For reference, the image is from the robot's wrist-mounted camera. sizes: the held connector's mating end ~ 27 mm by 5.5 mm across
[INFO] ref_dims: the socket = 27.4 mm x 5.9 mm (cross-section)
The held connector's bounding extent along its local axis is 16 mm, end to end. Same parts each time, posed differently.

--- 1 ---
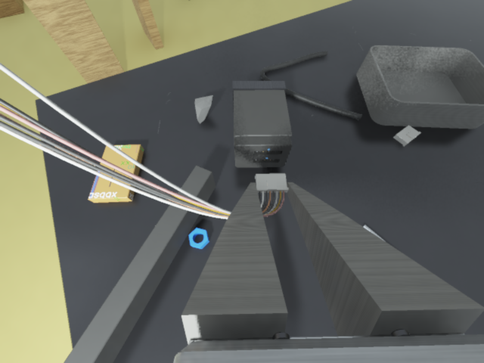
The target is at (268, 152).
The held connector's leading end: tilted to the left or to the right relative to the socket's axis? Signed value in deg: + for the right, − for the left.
0
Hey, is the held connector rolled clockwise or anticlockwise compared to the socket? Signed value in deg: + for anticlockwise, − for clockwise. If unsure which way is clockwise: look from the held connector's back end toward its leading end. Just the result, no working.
0
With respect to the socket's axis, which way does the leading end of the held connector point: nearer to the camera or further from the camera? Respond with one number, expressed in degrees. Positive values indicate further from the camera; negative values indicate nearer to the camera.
0
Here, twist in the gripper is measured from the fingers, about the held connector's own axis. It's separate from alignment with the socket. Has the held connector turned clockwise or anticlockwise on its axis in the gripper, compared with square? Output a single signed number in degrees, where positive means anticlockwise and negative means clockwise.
0
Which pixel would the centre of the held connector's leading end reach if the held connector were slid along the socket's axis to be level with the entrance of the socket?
(268, 152)
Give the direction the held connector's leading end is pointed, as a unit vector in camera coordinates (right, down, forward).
[-0.02, -0.89, 0.45]

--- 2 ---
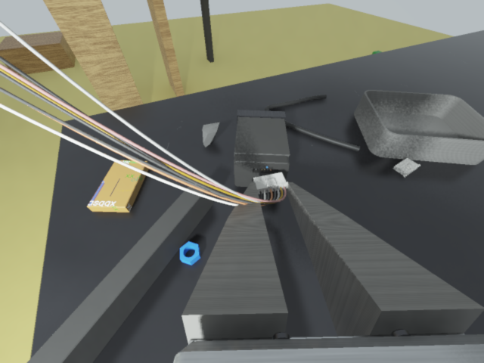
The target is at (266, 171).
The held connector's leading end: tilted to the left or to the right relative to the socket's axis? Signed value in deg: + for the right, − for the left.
-12
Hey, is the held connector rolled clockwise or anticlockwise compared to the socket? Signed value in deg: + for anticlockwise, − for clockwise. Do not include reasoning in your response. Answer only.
7
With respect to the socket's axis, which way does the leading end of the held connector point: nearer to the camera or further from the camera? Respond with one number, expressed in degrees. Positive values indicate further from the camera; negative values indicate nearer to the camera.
8
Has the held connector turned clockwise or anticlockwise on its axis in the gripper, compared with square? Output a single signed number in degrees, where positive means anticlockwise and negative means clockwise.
7
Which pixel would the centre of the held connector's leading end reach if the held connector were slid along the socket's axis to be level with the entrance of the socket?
(267, 166)
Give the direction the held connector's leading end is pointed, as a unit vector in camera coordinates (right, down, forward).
[-0.14, -0.66, 0.74]

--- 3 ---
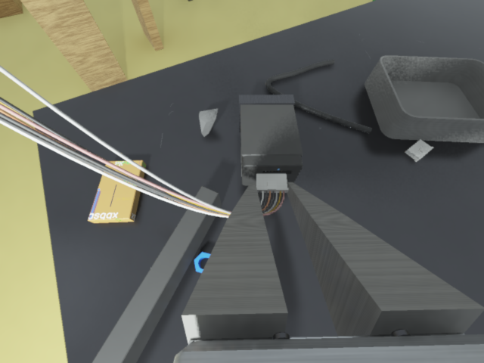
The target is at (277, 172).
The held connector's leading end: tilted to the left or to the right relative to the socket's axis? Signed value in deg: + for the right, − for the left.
3
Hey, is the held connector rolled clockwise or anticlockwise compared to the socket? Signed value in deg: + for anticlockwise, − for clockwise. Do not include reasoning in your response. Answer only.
4
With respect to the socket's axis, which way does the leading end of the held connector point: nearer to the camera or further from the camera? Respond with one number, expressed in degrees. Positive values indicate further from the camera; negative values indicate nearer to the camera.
1
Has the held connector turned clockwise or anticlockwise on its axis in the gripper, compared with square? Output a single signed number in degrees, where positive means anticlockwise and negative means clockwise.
4
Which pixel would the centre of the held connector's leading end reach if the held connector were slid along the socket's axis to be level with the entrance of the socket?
(270, 172)
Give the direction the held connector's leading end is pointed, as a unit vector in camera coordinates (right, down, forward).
[0.03, -0.89, 0.46]

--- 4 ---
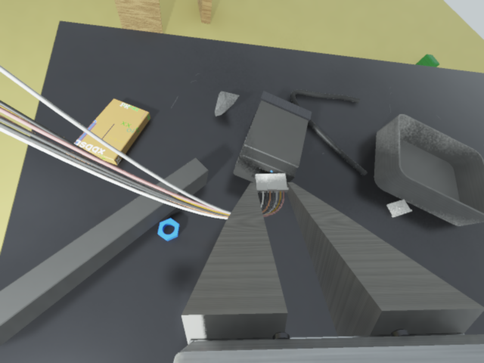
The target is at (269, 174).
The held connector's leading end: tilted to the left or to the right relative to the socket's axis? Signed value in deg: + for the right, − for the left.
-18
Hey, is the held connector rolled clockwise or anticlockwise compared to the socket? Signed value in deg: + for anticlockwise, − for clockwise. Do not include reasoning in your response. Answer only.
14
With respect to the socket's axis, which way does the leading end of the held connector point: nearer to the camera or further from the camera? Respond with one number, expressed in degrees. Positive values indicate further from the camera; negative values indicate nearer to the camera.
-2
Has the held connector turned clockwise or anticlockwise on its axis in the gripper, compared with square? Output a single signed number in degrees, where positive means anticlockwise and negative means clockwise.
0
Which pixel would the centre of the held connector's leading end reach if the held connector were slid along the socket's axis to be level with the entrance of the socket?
(271, 171)
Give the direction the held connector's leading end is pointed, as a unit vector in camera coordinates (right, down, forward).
[-0.02, -0.89, 0.45]

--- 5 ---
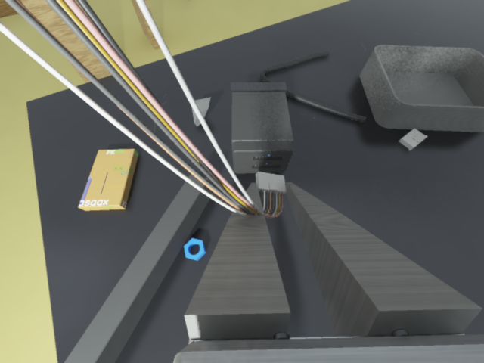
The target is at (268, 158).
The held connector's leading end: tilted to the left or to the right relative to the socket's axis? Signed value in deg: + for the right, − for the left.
-1
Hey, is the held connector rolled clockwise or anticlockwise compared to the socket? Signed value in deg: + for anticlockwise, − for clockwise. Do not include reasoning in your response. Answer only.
-22
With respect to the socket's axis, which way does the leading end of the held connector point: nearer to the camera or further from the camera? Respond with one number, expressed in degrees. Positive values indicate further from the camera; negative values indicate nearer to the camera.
-2
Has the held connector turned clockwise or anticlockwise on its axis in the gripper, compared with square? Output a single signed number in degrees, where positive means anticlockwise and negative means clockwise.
-22
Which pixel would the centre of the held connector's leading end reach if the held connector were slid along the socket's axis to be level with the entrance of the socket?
(268, 161)
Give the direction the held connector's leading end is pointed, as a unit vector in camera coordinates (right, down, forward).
[-0.04, -0.91, 0.42]

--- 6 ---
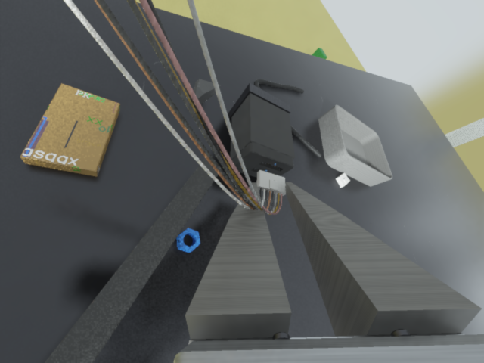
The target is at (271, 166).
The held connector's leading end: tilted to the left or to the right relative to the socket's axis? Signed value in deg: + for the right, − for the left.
3
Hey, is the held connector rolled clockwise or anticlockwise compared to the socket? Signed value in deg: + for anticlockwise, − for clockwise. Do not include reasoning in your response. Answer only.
6
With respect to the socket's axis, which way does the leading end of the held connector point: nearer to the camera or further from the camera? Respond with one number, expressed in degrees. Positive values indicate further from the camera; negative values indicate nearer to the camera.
2
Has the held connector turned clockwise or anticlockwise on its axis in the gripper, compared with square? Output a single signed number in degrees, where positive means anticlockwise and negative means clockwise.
-25
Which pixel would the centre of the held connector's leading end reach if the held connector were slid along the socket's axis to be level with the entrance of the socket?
(270, 159)
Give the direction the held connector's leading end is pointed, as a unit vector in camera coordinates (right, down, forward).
[0.06, -0.88, 0.47]
